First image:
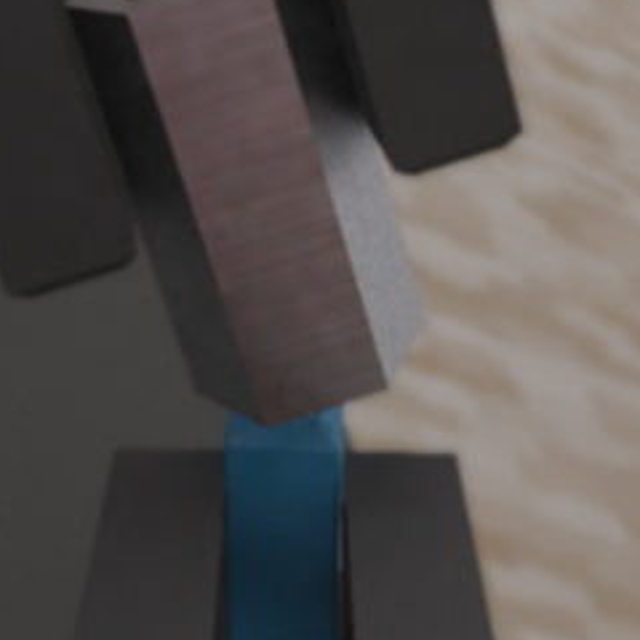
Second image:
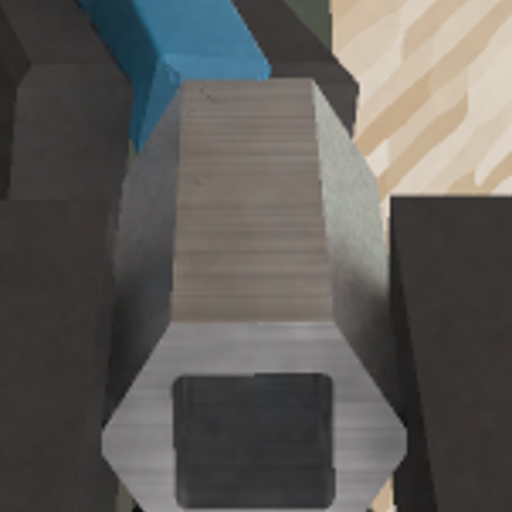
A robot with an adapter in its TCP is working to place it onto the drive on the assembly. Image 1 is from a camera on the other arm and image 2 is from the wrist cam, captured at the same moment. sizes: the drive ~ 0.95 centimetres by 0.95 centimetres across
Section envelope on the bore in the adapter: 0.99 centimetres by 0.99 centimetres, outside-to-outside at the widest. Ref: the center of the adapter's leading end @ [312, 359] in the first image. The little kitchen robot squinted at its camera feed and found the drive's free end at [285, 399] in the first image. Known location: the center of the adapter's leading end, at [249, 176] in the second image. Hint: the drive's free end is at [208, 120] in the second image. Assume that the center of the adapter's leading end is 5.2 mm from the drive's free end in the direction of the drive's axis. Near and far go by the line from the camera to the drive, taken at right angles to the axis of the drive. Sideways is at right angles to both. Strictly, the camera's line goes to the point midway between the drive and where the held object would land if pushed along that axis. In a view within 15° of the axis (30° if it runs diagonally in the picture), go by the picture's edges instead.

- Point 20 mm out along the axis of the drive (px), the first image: [284, 184]
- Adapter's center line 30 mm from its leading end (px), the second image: [253, 400]

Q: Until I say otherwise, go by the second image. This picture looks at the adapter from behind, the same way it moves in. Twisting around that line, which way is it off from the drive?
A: Counterclockwise.

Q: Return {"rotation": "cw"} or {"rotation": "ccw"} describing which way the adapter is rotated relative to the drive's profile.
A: {"rotation": "ccw"}
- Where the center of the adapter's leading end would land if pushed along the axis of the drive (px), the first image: [311, 413]

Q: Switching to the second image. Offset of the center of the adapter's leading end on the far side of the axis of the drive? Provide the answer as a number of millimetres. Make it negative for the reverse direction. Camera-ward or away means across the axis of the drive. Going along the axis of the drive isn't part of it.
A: 3

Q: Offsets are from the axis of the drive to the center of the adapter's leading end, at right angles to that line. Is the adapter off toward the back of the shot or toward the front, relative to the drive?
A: Toward the back
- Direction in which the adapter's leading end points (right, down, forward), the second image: [0.03, -0.34, 0.94]
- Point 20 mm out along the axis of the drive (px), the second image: [281, 260]
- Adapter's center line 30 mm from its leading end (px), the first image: [204, 20]

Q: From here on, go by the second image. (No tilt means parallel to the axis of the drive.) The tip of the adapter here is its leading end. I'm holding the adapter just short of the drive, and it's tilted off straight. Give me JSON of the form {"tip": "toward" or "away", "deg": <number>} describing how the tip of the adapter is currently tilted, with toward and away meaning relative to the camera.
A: {"tip": "away", "deg": 10}

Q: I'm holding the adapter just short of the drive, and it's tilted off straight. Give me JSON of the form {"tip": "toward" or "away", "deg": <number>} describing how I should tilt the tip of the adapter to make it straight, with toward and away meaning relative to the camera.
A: {"tip": "toward", "deg": 10}
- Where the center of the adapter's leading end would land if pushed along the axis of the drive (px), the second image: [231, 143]
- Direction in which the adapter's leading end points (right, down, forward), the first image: [0.28, 0.89, 0.35]

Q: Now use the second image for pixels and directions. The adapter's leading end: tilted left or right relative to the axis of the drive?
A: Right

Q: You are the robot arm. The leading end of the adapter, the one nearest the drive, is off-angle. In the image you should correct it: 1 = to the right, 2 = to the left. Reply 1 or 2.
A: 2

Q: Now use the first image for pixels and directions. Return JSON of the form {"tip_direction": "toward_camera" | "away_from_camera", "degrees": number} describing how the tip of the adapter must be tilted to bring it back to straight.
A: {"tip_direction": "away_from_camera", "degrees": 2}

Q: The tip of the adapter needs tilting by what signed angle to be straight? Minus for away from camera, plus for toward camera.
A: -2°
